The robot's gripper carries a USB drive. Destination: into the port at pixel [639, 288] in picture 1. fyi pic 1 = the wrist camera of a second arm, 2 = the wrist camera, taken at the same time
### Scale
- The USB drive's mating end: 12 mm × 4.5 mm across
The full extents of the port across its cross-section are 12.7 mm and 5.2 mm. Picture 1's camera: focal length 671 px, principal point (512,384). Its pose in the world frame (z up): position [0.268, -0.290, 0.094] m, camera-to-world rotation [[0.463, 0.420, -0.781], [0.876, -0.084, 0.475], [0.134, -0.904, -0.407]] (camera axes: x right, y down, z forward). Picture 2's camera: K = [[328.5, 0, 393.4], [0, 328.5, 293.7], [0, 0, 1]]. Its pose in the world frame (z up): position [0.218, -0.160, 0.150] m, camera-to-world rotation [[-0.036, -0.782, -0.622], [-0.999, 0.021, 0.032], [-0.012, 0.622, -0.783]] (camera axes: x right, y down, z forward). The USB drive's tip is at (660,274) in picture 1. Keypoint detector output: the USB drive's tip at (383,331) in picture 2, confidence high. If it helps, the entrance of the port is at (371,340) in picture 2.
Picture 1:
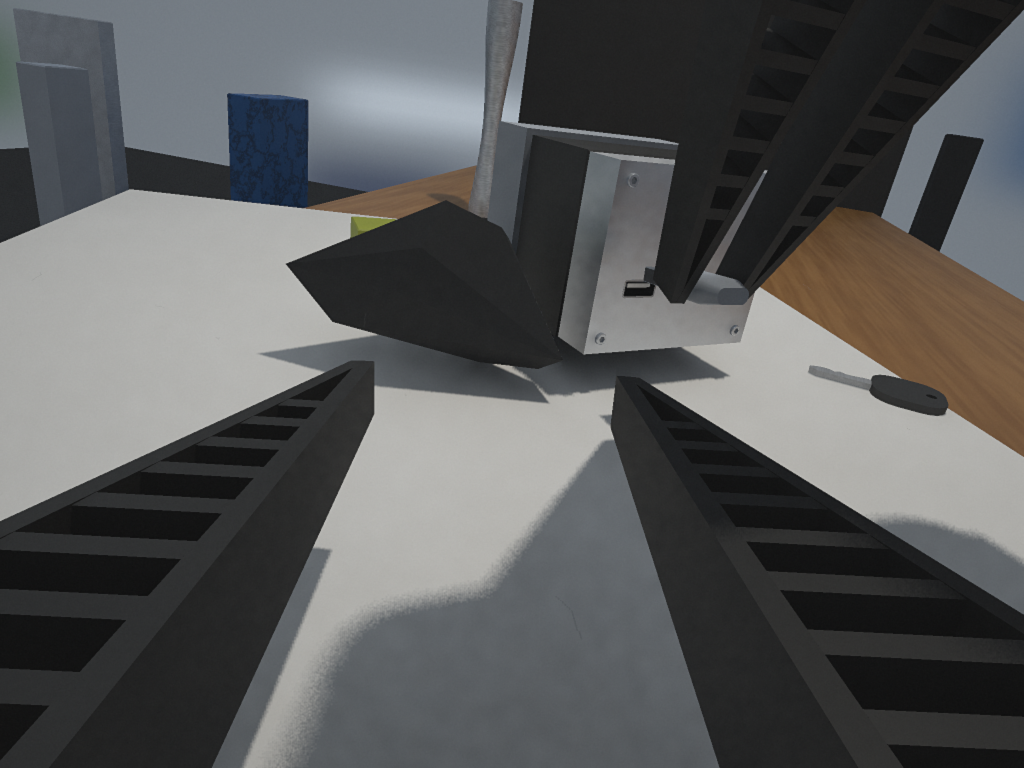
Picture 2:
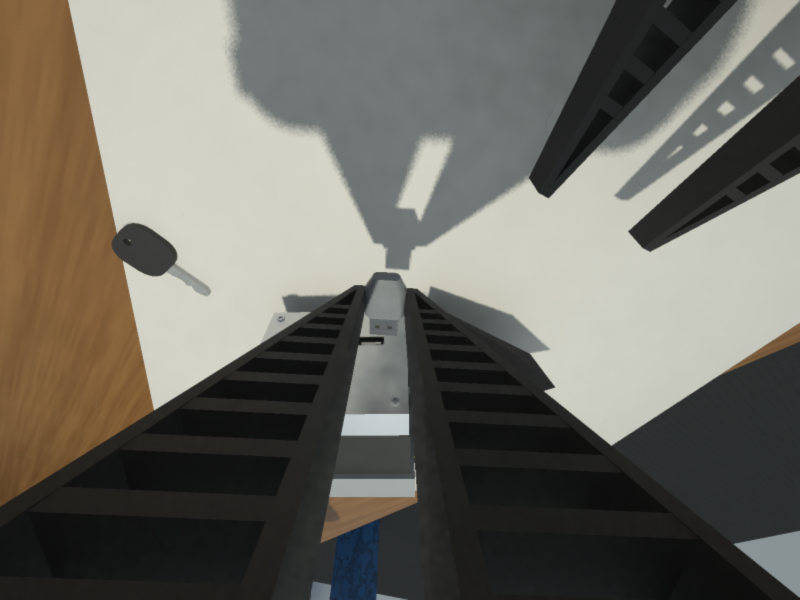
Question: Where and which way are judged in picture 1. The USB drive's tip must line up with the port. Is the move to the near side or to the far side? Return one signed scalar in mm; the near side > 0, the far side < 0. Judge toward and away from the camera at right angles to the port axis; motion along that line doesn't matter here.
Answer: -10

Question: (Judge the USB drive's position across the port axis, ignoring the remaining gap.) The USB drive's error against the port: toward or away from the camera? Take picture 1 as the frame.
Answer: Toward

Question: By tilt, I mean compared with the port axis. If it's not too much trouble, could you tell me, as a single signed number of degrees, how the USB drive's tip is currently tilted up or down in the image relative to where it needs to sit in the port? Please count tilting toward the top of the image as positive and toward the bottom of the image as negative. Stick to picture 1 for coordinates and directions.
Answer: -4°

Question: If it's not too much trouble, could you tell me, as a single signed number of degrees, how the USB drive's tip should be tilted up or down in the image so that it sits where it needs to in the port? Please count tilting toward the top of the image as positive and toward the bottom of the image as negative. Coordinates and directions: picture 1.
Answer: +4°

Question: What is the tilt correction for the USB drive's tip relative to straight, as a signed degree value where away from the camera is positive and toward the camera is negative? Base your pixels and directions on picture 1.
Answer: -8°

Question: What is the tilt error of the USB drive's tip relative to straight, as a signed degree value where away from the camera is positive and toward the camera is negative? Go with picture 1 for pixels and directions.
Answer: +8°

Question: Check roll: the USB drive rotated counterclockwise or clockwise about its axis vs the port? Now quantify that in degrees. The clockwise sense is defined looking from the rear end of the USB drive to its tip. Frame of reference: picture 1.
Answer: 1° clockwise
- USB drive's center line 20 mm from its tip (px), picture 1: (701,287)
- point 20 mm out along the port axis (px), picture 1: (678,308)
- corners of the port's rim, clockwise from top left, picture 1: (626,281), (655,281), (652,295), (623,296)
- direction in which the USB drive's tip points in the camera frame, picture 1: [-0.39, -0.32, 0.86]
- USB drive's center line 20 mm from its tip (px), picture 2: (385,300)
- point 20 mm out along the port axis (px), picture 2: (367,310)
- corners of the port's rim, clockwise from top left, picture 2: (359,337), (383,336), (383,344), (358,344)
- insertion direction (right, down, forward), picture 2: [0.04, 0.78, 0.62]
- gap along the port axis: 16 mm
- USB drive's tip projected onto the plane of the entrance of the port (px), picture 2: (385,356)
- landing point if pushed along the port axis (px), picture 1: (628,259)
